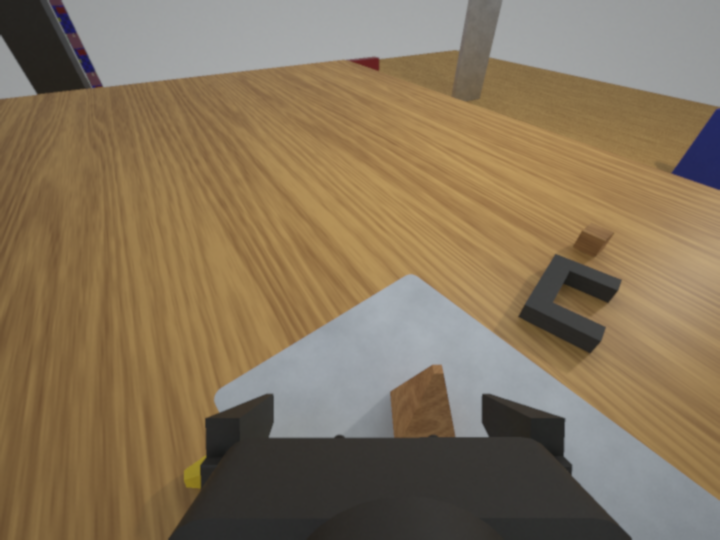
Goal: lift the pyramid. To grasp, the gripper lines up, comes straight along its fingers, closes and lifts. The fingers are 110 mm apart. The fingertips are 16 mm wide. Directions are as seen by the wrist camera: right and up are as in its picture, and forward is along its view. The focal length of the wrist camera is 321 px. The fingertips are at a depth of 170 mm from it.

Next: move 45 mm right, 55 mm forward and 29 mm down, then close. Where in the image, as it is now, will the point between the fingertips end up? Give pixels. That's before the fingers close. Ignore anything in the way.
(437, 415)

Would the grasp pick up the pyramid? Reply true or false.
true
